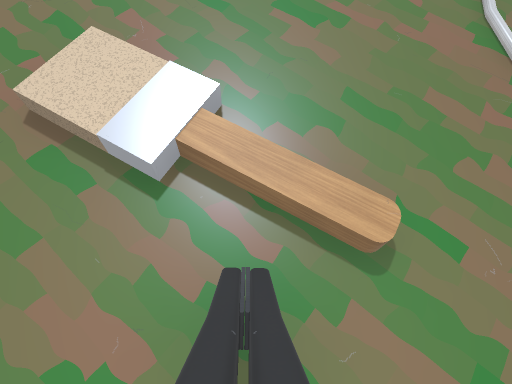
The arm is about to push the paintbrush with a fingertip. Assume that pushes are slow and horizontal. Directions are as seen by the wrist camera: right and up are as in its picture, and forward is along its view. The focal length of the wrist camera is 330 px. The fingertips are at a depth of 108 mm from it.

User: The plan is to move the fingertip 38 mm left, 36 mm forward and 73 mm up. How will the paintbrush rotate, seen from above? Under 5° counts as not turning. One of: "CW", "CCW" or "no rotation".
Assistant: no rotation

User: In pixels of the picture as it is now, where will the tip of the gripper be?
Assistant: (160, 93)

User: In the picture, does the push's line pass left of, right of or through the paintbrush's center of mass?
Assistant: Through it

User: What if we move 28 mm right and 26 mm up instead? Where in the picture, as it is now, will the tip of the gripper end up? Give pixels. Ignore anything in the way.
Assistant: (331, 204)
